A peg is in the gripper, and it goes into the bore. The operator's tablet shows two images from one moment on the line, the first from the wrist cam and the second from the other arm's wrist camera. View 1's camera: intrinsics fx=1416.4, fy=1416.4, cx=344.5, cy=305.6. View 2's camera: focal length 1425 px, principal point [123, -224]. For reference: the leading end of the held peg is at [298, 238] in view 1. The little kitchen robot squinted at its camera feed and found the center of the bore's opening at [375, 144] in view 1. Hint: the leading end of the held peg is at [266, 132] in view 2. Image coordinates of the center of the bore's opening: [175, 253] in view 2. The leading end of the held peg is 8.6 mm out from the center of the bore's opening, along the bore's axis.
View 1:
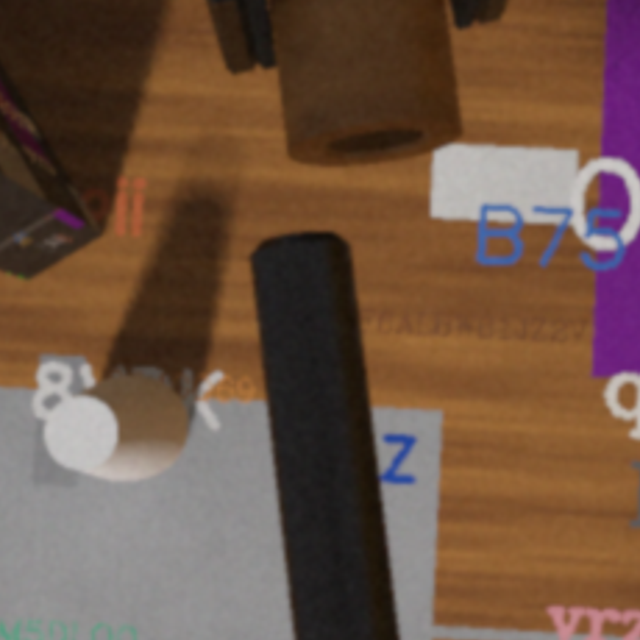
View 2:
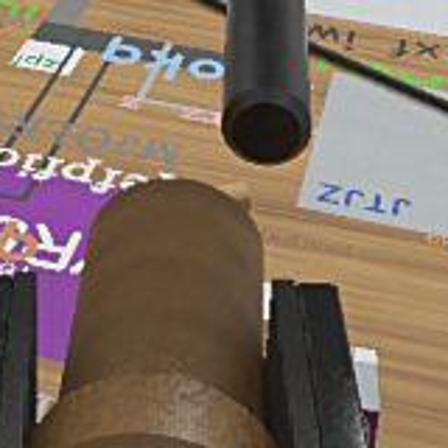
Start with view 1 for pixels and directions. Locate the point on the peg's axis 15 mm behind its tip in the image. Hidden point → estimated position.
[321, 424]
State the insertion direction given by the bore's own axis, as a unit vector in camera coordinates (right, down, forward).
[-0.12, -0.99, 0.12]
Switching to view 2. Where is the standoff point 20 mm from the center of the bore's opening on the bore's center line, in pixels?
[187, 123]
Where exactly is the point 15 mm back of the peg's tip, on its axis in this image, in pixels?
[266, 48]
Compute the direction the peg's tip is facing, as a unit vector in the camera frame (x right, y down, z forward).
[-0.09, 0.32, -0.94]
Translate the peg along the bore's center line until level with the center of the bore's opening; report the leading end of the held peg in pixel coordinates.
[266, 190]
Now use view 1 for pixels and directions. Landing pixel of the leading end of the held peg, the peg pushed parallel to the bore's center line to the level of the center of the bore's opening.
[286, 135]
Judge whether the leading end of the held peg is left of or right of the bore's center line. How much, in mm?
7.3 mm left
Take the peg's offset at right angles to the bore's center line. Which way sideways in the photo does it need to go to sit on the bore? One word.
right
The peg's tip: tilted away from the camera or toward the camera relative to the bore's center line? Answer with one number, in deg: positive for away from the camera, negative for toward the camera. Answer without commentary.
0
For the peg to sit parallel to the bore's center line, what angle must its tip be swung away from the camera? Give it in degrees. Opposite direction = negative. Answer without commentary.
0
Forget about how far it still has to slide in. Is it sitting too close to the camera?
Yes
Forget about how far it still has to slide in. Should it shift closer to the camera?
No
